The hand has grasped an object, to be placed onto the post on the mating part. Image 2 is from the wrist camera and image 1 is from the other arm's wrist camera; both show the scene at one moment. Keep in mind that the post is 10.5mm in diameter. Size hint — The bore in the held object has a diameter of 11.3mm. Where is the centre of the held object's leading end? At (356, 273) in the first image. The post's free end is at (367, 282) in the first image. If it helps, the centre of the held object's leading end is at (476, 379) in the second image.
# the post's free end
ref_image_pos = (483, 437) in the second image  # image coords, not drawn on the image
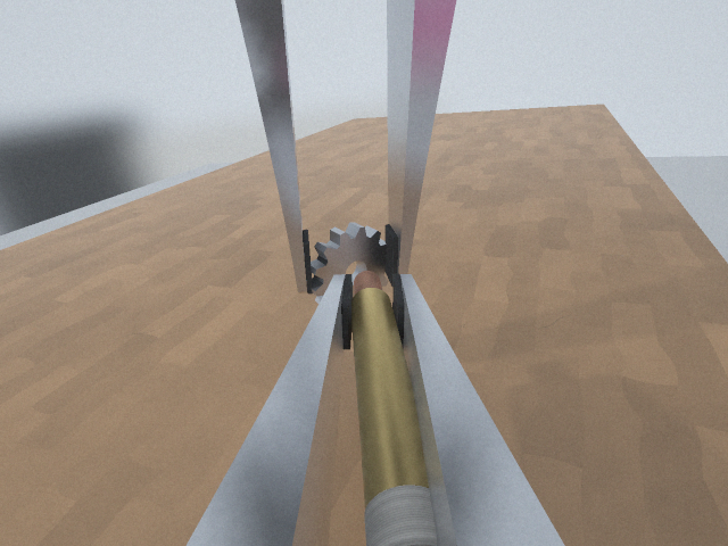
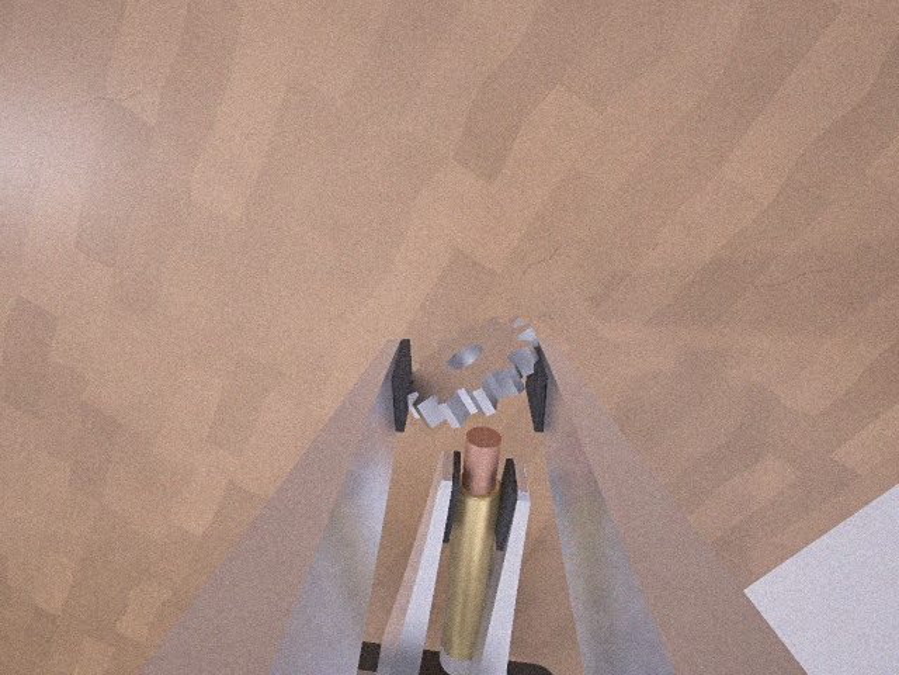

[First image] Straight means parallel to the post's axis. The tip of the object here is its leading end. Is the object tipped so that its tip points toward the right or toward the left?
Its tip points toward the right.
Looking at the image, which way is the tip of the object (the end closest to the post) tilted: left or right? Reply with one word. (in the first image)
right
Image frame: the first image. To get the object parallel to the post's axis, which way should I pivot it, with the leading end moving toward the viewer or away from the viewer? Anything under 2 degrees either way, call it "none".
Toward
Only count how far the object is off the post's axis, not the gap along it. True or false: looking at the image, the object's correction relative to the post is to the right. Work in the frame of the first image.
True
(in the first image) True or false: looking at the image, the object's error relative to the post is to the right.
False
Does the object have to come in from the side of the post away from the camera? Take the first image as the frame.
Yes
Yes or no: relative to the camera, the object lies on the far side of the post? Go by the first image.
Yes
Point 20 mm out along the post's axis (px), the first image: (363, 262)
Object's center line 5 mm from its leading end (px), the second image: (468, 365)
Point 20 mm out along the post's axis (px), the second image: (490, 377)
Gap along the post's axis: 17.1 mm
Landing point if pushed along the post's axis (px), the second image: (471, 428)
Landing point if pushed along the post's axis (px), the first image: (358, 291)
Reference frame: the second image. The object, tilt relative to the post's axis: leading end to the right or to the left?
Right
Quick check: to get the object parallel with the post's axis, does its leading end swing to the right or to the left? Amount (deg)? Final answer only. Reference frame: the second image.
Left, 32 degrees
